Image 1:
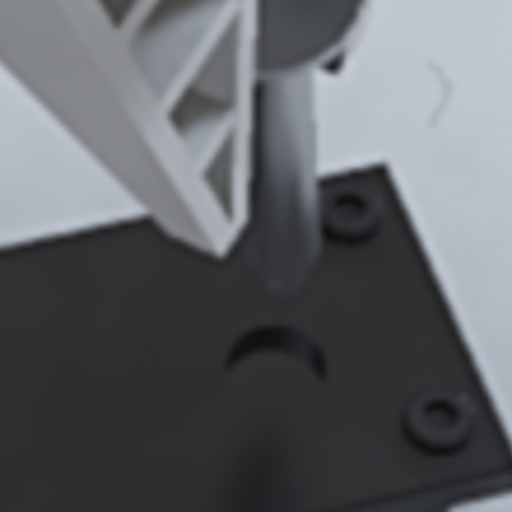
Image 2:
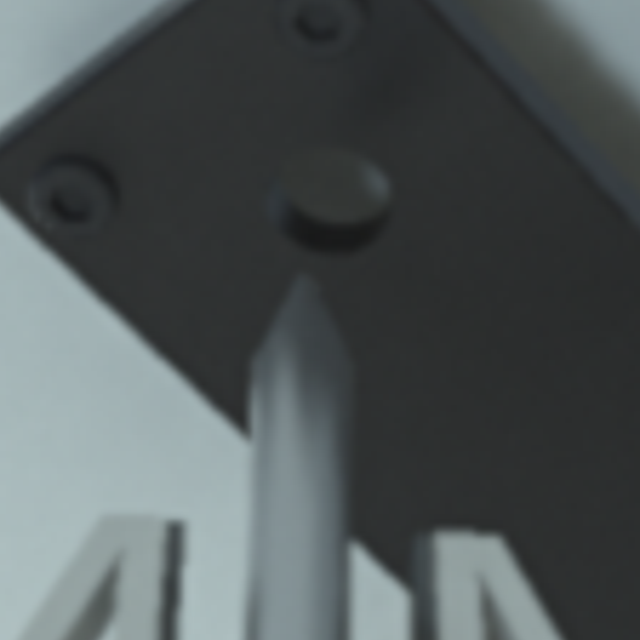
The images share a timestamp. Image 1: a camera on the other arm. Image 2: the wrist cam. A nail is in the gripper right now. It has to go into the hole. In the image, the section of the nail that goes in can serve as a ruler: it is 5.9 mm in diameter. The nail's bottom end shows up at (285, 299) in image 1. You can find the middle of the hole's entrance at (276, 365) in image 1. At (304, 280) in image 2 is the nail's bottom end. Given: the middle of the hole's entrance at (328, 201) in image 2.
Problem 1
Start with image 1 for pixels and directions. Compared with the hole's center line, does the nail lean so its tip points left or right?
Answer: right

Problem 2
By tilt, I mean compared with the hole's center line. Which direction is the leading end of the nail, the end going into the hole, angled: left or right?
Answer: right

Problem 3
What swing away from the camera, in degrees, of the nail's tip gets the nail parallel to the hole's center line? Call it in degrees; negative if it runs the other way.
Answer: -7

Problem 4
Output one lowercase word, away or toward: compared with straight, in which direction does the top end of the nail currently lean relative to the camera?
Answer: toward
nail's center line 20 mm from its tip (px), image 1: (276, 165)
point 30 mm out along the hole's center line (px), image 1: (305, 134)
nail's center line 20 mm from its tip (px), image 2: (300, 494)
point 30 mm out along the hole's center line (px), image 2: (247, 489)
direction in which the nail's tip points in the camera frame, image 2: [0.00, -0.64, 0.77]
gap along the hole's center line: 9 mm
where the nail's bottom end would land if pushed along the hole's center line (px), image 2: (327, 201)
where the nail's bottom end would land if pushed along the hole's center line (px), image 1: (277, 364)
